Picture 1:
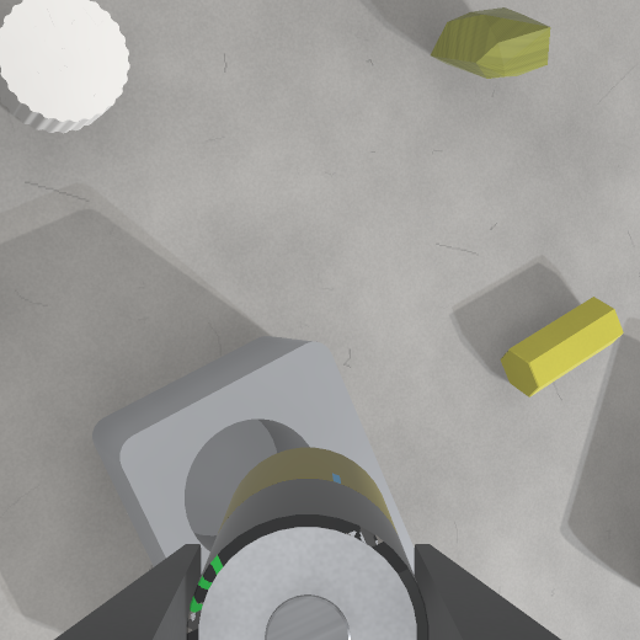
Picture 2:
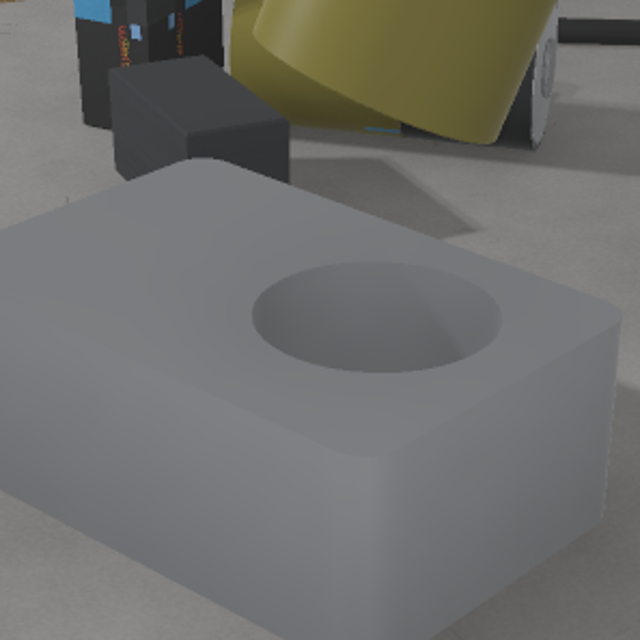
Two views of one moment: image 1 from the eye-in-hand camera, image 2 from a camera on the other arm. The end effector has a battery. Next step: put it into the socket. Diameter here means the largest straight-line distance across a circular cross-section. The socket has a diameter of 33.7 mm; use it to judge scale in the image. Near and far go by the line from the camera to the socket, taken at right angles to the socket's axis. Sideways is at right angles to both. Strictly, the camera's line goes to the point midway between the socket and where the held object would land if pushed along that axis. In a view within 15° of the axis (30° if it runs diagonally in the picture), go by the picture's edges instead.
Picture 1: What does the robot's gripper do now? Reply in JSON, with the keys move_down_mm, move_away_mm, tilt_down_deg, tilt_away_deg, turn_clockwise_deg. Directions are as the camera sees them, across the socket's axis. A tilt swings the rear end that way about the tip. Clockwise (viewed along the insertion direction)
{"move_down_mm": -1.3, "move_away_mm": -0.8, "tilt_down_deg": -12, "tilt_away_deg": 21, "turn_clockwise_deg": 0}
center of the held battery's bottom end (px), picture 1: (307, 528)
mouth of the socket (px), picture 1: (254, 491)
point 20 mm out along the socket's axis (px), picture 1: (287, 510)
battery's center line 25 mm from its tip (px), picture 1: (307, 563)
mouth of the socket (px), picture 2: (377, 314)
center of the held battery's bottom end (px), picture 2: (375, 87)
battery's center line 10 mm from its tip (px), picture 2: (406, 11)
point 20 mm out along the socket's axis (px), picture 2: (379, 171)
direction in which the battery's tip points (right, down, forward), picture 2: [-0.40, 0.83, 0.40]
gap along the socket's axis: 3.05 cm
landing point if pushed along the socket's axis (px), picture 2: (372, 309)
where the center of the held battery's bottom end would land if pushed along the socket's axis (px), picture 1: (254, 497)

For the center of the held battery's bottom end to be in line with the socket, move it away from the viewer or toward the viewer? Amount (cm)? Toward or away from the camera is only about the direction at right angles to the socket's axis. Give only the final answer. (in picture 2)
0.14 cm toward

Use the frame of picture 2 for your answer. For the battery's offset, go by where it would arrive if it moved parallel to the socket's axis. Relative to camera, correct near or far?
Near
